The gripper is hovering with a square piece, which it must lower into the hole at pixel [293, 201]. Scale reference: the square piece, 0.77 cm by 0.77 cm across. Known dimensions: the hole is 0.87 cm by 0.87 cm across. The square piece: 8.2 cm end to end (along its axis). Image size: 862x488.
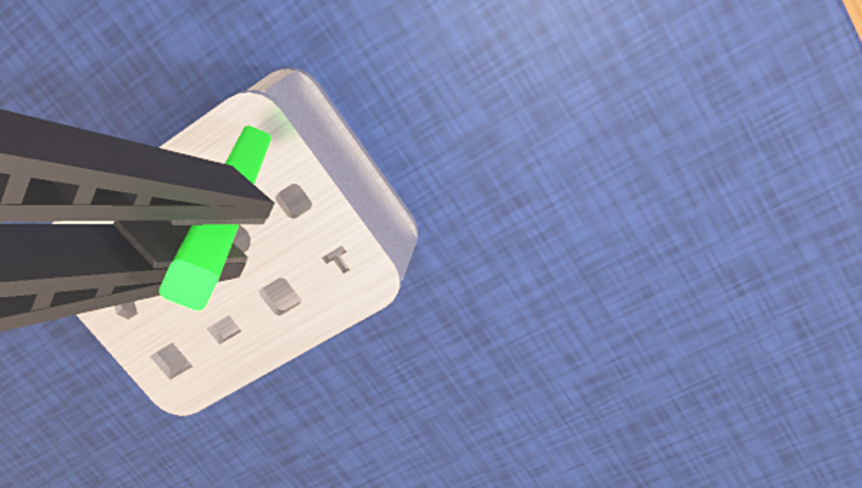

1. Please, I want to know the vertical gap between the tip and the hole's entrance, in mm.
7

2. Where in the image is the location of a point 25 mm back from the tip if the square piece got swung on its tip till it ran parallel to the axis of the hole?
[216, 172]

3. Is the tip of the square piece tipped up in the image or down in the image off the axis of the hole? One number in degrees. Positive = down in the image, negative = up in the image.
0

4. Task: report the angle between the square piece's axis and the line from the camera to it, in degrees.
18

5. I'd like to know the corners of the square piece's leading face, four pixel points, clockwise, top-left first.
[245, 123], [273, 135], [261, 160], [234, 148]

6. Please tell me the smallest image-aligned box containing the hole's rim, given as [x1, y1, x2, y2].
[272, 180, 315, 221]

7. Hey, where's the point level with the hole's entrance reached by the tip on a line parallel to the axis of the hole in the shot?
[262, 135]

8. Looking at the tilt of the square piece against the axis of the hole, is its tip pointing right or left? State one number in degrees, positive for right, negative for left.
-12

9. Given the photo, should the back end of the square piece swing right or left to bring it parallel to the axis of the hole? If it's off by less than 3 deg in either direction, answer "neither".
left

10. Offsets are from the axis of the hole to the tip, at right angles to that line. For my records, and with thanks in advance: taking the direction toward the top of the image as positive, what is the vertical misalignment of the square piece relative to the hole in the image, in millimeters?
+19 mm

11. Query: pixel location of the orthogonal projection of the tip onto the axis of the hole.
[285, 210]

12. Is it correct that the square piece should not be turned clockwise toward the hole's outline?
No

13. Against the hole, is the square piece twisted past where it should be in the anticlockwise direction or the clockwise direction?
anticlockwise

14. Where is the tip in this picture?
[253, 142]
